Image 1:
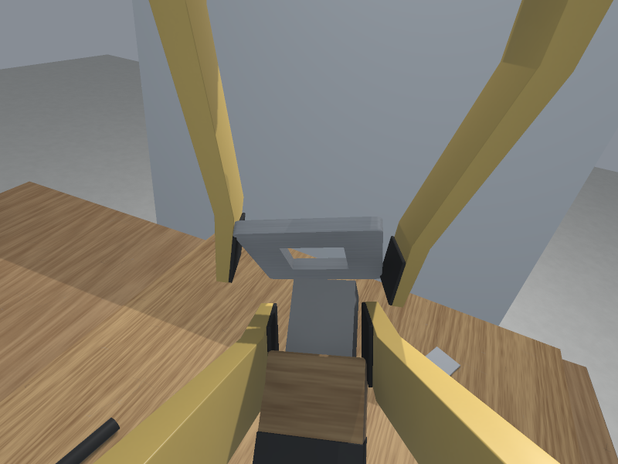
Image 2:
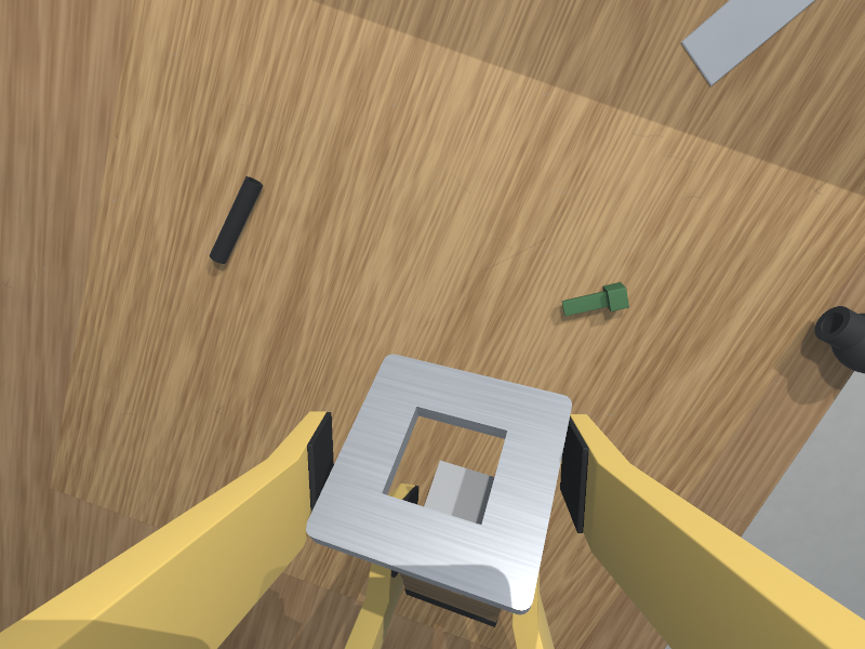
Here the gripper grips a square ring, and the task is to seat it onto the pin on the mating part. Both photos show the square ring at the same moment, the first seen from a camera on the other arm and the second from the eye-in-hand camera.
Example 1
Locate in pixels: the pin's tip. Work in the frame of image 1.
(328, 288)

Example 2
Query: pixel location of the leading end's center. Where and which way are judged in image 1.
(316, 259)

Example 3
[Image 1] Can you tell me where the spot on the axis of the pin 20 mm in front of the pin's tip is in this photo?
(332, 231)

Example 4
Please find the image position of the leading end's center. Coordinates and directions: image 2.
(447, 469)

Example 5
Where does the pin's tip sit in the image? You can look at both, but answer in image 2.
(466, 509)

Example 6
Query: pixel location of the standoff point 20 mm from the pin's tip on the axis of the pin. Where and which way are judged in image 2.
(468, 476)

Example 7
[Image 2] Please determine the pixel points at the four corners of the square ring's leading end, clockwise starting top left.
(389, 362), (571, 407), (528, 618), (307, 540)

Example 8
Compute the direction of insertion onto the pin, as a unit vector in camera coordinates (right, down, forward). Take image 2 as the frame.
[0.03, 0.61, 0.79]

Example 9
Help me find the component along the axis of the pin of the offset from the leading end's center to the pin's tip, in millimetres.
11.0

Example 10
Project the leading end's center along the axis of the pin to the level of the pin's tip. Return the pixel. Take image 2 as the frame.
(448, 487)

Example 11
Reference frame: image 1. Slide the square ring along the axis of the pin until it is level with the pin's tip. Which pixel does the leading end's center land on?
(313, 290)

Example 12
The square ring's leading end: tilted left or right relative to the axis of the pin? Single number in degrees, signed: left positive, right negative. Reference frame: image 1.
-3

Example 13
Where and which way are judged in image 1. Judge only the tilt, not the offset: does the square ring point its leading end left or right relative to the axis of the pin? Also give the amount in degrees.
3 deg right

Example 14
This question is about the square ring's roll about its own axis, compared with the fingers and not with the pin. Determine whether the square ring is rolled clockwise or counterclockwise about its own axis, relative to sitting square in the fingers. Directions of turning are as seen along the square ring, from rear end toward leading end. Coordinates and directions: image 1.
Clockwise

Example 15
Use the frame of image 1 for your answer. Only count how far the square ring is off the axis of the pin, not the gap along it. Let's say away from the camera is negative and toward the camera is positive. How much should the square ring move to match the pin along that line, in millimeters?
+4.4 mm

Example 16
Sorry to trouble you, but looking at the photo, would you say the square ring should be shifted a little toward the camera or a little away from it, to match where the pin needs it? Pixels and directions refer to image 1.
toward

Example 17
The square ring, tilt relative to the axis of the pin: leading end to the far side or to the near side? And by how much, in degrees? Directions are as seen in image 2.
1 deg to the near side
